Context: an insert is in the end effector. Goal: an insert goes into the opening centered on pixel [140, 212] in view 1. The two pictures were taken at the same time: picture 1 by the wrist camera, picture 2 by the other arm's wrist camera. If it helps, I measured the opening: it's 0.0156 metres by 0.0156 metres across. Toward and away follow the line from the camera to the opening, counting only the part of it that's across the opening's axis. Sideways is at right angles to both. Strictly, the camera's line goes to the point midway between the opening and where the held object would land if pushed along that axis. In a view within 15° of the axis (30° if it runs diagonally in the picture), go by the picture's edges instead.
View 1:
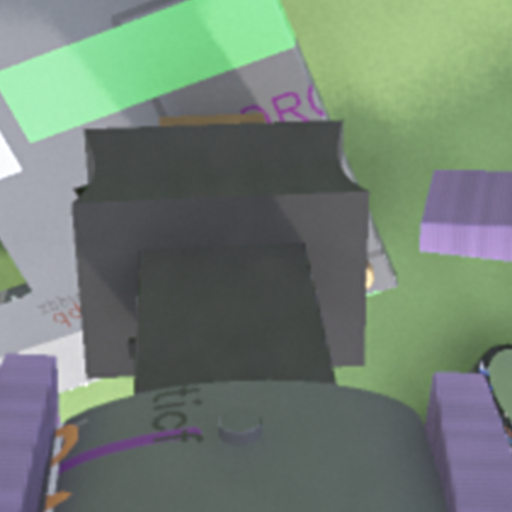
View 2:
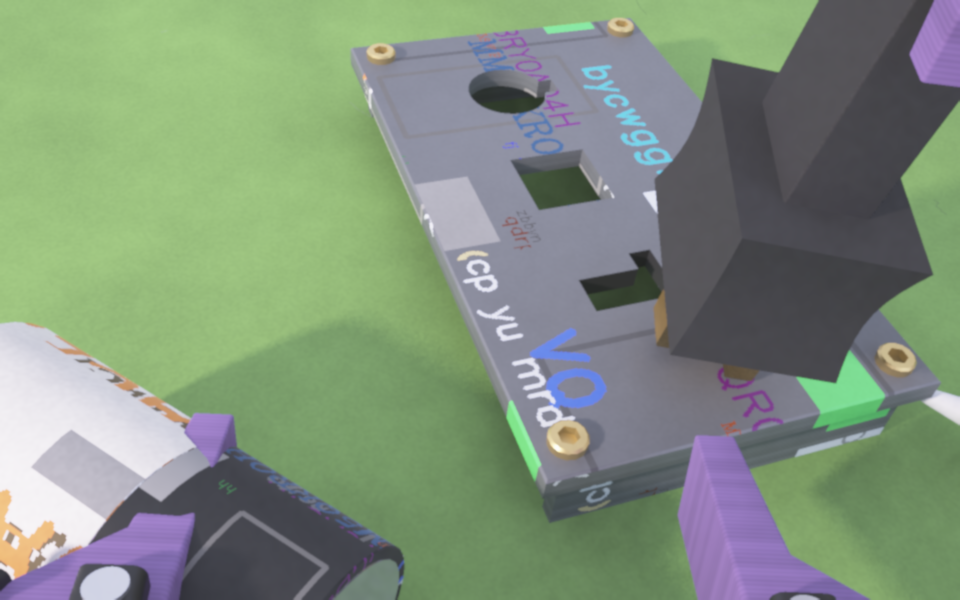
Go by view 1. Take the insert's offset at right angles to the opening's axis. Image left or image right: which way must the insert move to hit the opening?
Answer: Image left

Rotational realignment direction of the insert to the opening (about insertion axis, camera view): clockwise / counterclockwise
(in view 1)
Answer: counterclockwise

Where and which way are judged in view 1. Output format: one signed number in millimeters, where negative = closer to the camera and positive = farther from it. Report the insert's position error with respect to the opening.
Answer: -12

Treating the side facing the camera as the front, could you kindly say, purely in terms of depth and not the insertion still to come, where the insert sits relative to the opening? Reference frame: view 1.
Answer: In front of it

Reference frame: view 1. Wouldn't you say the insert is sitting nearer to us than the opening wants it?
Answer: Yes

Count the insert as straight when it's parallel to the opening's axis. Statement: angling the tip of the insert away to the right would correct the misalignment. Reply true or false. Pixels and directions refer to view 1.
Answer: true

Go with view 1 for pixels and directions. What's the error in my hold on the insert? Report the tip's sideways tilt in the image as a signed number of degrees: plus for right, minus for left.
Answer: -3.5°

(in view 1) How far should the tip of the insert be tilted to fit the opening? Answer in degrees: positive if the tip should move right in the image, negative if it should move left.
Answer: +3.5°

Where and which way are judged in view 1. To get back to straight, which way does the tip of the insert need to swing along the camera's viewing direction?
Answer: Toward the camera

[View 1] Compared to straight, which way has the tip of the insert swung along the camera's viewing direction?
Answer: Away from the camera

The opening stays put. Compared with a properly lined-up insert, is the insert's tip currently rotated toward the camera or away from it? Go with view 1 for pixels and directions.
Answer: The tip is rotated 8.0° away from the camera.
